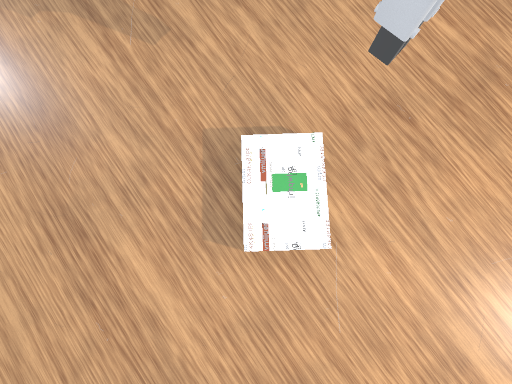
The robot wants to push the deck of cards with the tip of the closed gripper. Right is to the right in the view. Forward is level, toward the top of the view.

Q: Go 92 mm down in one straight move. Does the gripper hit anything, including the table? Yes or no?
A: Yes
